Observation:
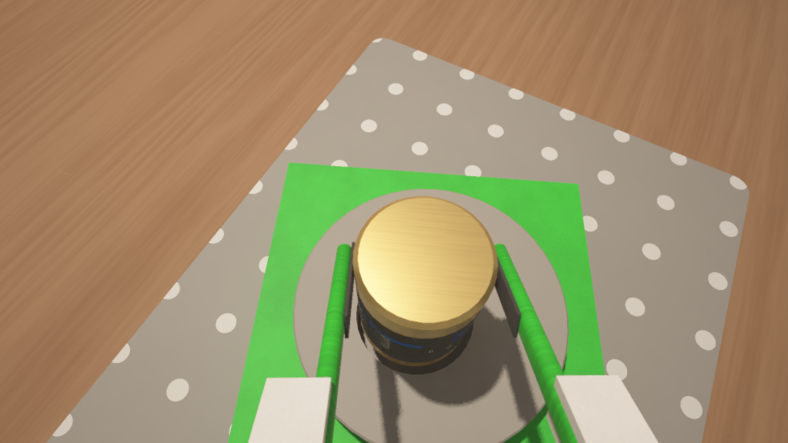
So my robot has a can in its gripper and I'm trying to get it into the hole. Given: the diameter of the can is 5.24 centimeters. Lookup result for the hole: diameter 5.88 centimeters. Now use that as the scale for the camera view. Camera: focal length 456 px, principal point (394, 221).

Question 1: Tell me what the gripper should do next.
It's lined up and straight, so guide it straight in.
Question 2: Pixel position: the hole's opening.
(415, 313)
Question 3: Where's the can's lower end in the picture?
(413, 312)
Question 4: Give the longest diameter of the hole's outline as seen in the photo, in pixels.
118 px
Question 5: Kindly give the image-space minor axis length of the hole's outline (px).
114 px
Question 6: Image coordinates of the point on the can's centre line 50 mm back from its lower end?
(421, 275)
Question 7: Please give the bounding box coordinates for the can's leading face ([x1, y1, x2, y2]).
[364, 266, 462, 362]
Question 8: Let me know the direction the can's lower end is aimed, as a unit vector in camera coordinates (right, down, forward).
[-0.03, 0.47, 0.88]
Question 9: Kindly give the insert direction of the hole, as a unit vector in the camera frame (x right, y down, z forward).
[-0.03, 0.47, 0.88]
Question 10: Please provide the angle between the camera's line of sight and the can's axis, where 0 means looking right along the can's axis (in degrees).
17°
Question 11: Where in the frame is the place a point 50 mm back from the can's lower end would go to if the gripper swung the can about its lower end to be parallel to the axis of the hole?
(421, 275)
